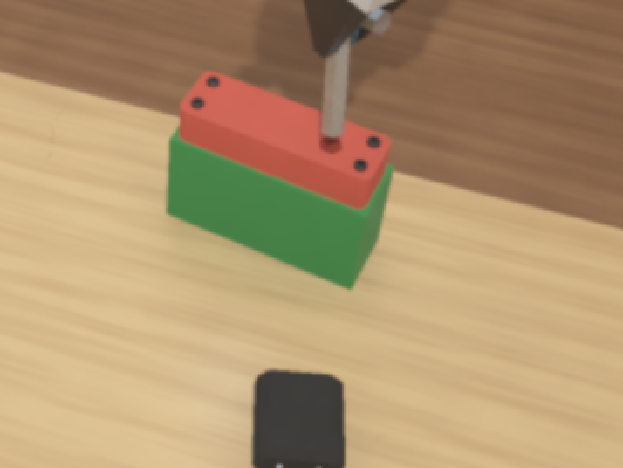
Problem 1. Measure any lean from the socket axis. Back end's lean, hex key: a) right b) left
b
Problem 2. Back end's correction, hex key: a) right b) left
a
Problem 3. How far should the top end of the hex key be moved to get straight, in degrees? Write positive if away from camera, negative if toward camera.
-14°
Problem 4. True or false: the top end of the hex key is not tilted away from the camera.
False
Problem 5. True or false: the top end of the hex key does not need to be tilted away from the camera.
True
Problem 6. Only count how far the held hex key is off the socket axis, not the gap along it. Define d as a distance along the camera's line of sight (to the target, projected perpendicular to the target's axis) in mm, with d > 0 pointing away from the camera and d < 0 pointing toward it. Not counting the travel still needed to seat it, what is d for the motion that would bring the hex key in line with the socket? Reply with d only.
1.7
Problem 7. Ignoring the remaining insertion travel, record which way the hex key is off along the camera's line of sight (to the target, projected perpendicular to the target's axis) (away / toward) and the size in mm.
Toward, 1.7 mm
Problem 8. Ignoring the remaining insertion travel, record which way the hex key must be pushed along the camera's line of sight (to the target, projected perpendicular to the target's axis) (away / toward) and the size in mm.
Away, 1.7 mm
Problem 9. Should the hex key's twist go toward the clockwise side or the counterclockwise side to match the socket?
counterclockwise
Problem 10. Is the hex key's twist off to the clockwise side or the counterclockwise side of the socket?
clockwise
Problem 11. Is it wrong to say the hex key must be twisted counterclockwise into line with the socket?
No
